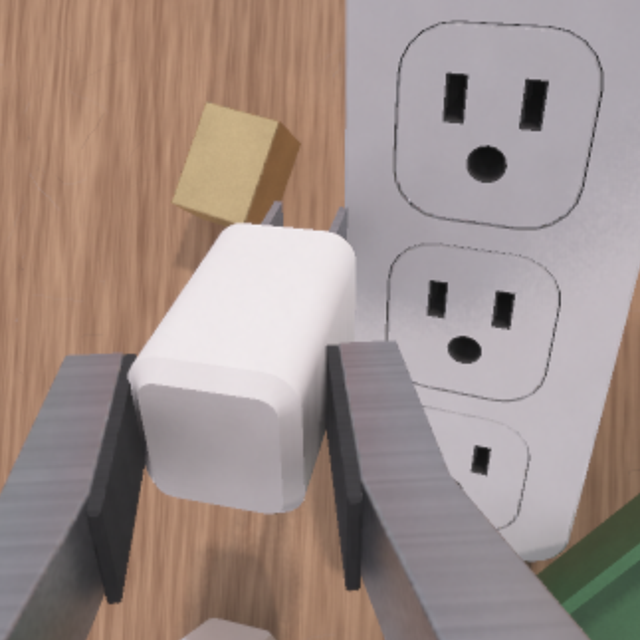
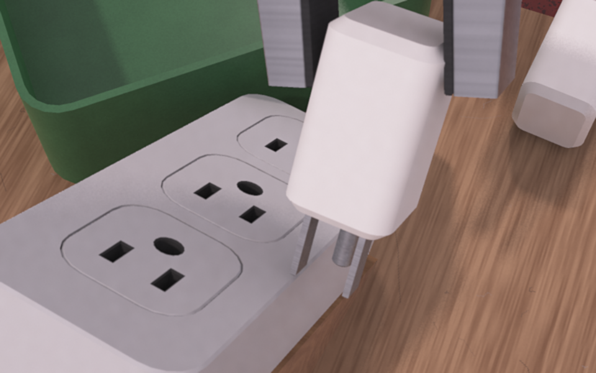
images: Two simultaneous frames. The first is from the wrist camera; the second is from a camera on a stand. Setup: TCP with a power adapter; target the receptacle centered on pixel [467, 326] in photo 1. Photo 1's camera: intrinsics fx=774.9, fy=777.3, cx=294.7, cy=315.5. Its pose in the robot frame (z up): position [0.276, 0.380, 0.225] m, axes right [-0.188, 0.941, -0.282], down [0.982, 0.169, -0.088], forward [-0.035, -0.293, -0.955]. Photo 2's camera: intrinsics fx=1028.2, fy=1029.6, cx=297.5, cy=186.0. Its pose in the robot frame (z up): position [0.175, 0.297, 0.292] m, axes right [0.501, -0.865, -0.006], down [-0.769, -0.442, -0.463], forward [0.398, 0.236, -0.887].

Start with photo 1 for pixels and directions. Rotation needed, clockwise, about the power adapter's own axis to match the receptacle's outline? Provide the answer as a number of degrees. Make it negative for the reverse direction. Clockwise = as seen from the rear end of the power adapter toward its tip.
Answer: 0
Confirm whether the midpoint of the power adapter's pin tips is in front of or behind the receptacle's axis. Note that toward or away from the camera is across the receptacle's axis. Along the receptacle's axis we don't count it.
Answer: in front
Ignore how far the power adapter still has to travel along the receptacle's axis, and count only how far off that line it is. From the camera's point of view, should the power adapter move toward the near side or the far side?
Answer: Toward the far side.
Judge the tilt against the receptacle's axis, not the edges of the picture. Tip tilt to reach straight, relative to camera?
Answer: 2° toward the camera.
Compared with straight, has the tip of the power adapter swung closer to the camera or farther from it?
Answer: farther
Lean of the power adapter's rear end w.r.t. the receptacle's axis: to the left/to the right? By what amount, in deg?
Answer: right, 5°
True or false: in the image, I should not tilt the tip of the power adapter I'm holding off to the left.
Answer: True
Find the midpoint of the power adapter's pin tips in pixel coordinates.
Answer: (312, 241)
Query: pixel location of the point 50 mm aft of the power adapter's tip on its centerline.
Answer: (232, 408)
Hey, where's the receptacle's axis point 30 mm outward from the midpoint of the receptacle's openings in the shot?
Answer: (437, 425)
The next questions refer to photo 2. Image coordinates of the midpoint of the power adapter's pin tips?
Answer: (332, 272)
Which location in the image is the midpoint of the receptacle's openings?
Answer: (239, 195)
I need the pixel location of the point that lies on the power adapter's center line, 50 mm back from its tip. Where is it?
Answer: (391, 64)
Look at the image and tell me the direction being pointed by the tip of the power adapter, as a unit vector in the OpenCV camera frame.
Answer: [-0.23, 0.88, 0.42]
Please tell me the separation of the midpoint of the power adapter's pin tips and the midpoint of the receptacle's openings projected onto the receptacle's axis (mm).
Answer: 1.9 mm
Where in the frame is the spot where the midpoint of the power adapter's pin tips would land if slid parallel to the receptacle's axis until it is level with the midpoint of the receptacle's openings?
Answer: (329, 279)
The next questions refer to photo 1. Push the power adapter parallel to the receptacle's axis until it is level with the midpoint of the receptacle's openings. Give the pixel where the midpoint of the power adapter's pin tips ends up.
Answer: (315, 236)
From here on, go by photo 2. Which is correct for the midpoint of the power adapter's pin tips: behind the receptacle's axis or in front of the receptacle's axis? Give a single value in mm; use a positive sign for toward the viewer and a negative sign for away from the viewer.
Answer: 22.8
